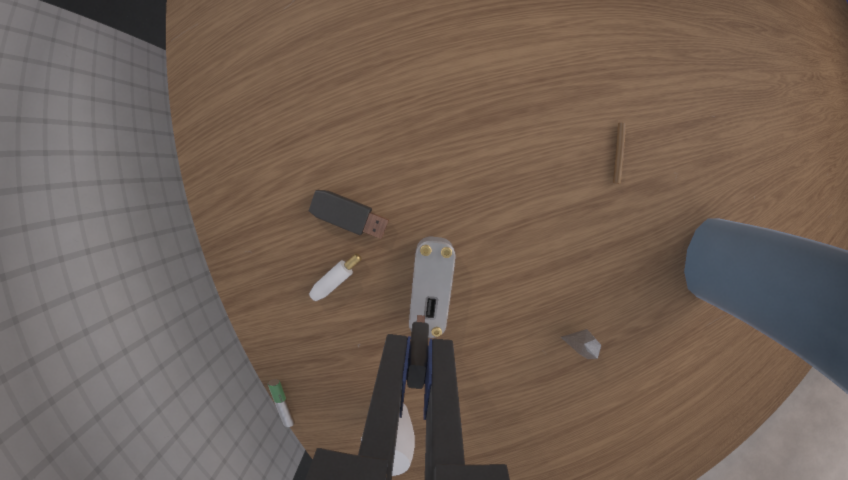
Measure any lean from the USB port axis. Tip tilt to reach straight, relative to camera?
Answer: 5° away from the camera.
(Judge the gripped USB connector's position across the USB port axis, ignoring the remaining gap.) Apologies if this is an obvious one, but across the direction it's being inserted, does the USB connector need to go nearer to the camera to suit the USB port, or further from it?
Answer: nearer
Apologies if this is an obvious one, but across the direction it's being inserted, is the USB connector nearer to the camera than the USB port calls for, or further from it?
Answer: further
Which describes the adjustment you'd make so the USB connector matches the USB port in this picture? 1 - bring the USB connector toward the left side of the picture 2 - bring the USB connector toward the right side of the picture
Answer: 2
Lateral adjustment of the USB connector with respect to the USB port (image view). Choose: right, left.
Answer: Right
